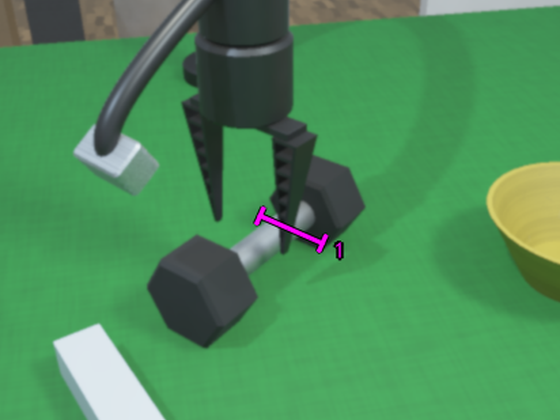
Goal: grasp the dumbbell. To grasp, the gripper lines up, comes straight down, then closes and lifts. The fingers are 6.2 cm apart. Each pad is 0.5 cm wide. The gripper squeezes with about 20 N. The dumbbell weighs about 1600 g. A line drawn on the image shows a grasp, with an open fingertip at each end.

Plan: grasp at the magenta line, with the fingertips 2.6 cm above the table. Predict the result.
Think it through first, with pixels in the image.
Open fingertips: (260, 215) and (322, 243)
Way in: clear.
The fingers overlap it by 1.7 cm from their tips.
Width at the pads: 2.3 cm
Once gripped, the pads press on it head-on.
Weight: about 1600 g
Center of mass: (264, 243), 3.3 cm horizontally from the middle of where it's gripped
That's more twist than the pads can resist.
Answer: It swings in the fingers, since they grip too far from its center of mass.
